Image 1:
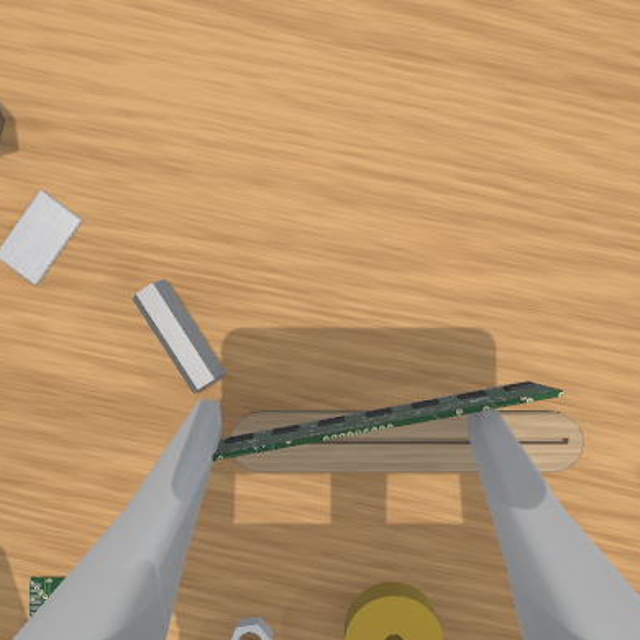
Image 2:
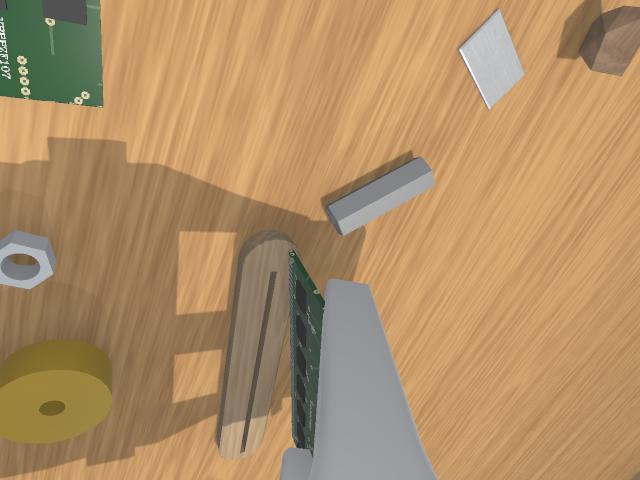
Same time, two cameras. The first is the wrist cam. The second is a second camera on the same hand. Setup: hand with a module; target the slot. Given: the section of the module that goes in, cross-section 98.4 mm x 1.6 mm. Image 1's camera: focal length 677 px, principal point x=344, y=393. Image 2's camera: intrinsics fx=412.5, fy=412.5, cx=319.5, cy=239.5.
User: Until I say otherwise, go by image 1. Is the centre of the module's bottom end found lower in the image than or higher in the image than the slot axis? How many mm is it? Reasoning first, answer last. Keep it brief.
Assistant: Leading end at x=374, y=412, slot at x=417, y=441
Gap along the axis ≈ 6.8 mm
Pushed straight in, it lands at x=373, y=409
Its miss has a component of 31.6 px toward the top of the picture
Scale that way ≈ 3.04 px/mm
Offset = 31.6 / 3.04 = 10.4 mm
Answer: 10.4 mm higher

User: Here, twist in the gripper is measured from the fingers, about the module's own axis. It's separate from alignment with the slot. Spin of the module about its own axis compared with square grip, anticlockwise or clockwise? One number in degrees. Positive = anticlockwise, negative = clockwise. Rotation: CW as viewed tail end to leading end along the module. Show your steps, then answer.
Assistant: Across its leading end, its midline runs from x=229, y=439 to x=520, y=384
Square in the fingers, that would run from x=226, y=412 to x=522, y=412
So it's rolled about 11° anticlockwise
Answer: +11

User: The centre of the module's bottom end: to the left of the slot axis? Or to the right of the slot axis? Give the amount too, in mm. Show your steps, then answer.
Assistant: Leading end at x=374, y=412, slot at x=417, y=441
Gap along the axis ≈ 6.8 mm
Pushed straight in, it lands at x=373, y=409
Its miss has a component of 43.6 px to the left
Scale that way ≈ 3.06 px/mm
Offset = 43.6 / 3.06 = 14.2 mm
Answer: 14.2 mm left

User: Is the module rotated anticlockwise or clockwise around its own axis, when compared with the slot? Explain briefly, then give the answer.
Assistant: Across its leading end, its midline runs from x=229, y=439 to x=520, y=384
Matched to the slot, that would run from x=226, y=412 to x=522, y=412
So it's rolled about 11° anticlockwise
Answer: anticlockwise

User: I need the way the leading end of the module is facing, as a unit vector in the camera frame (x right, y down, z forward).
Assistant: [0.00, -0.09, 1.00]

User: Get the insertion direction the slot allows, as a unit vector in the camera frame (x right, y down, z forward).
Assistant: [0.00, -0.09, 1.00]

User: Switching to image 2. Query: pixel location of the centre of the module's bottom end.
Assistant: x=292, y=358

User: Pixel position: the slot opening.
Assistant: x=256, y=375

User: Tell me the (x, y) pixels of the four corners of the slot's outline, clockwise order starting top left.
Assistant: x=270, y=277, x=276, y=276, x=245, y=449, x=240, y=450

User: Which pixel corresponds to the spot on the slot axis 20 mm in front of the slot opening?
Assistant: x=270, y=418

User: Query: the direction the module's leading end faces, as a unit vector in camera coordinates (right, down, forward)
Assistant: [-0.37, -0.52, 0.77]

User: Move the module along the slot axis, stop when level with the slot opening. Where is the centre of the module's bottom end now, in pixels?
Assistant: x=286, y=345
